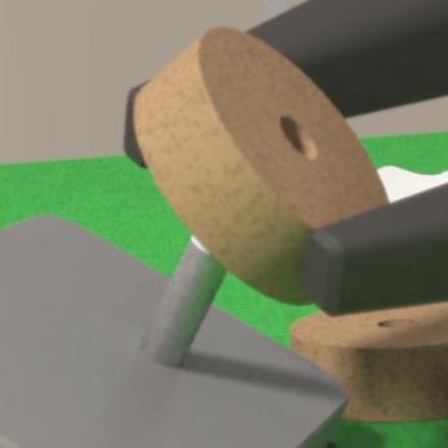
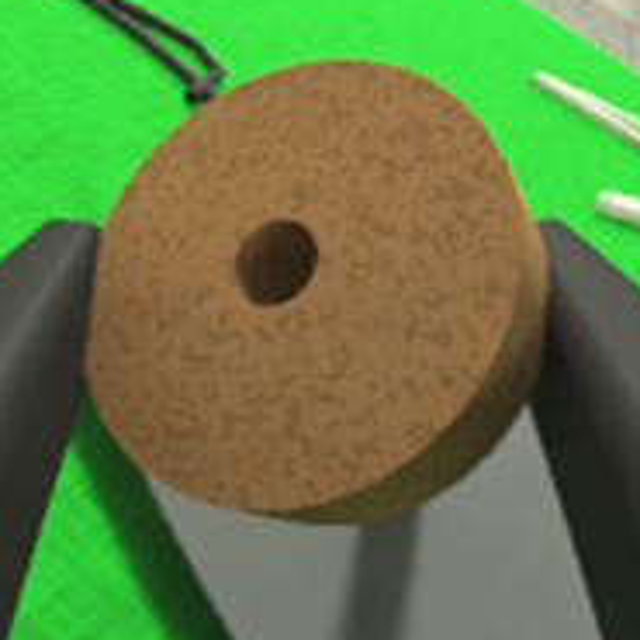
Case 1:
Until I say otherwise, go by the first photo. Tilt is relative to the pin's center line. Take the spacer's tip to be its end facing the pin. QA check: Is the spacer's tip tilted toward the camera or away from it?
The tip is tilted 9° away from the camera.
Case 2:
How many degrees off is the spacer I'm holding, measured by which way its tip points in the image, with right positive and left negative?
-22°
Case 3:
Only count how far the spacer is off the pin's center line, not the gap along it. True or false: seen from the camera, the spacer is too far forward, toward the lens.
True
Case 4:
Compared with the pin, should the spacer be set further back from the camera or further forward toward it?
Further back
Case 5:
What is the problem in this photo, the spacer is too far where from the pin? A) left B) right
A
